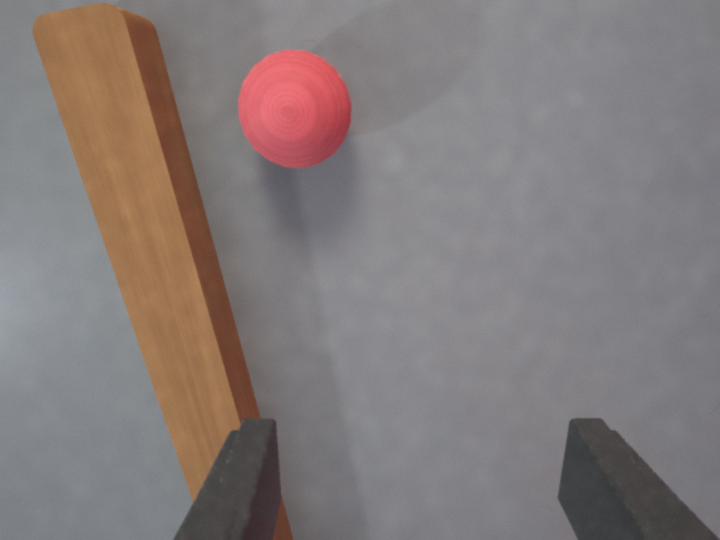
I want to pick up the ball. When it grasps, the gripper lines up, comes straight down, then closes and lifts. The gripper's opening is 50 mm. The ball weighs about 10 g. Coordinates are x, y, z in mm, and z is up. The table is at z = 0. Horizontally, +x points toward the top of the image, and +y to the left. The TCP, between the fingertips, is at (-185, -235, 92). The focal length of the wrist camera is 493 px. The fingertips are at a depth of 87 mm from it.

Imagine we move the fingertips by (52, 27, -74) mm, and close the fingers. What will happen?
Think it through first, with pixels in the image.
Open fingertips: (218, 130) and (393, 129)
Their height above the table: 18 mm
Way in: clear.
The fingers overlap it by 14 mm from their tips.
Width at the pads: 30 mm
Once gripped, the pads press on it about 10° from head-on.
Weight: about 10 g
Center of mass: (295, 111), 5 mm horizontally from the middle of where it's gripped
The pads can hold that.
Answer: It's held firmly, and lifts cleanly.

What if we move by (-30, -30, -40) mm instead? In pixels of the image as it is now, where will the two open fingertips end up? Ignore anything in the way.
(418, 448) and (601, 448)

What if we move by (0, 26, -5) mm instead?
(143, 439) and (409, 439)

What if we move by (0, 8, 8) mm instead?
(220, 490) and (527, 491)
